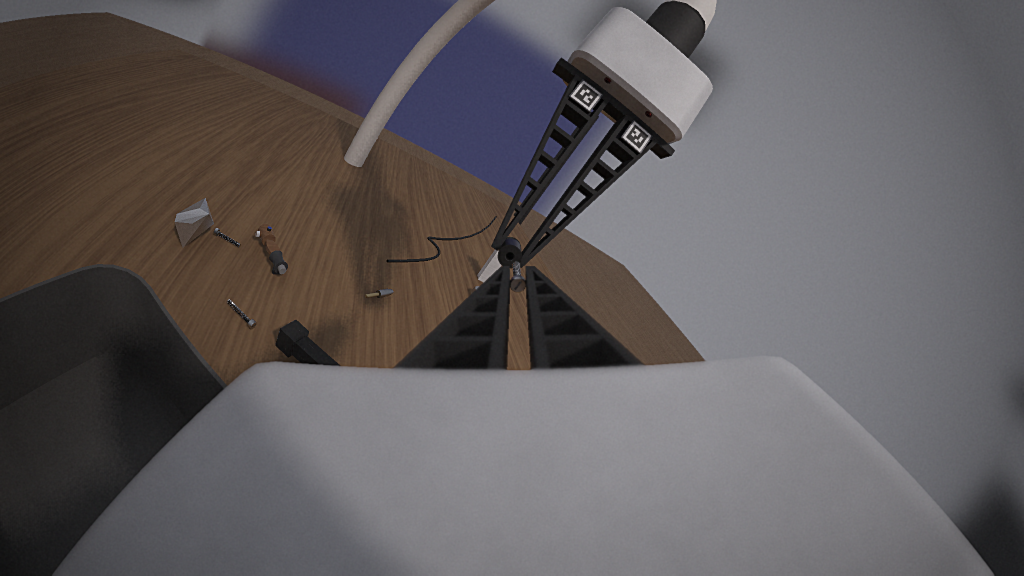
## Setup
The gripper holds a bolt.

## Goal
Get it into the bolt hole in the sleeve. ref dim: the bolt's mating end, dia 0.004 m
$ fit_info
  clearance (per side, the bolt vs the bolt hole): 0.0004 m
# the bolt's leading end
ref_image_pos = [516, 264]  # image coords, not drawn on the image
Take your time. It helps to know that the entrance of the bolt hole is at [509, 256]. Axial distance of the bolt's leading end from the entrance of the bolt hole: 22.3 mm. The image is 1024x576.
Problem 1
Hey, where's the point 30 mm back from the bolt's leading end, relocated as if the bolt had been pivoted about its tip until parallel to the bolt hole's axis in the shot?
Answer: [516, 280]
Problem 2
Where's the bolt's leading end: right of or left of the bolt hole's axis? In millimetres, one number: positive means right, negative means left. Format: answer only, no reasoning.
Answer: 3.7
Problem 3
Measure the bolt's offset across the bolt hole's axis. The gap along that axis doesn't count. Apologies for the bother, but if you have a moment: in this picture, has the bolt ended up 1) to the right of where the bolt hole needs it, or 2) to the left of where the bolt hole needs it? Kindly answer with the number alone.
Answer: 1
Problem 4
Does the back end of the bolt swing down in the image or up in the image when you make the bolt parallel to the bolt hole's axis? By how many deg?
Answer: Up, 3°
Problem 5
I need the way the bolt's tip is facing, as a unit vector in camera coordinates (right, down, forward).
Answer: [-0.02, -0.35, 0.93]
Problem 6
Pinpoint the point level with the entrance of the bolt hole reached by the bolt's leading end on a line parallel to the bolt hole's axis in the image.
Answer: [515, 255]
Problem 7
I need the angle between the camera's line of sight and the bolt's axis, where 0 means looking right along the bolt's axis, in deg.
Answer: 17°
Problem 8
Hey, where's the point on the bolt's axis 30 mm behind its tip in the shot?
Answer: [517, 283]
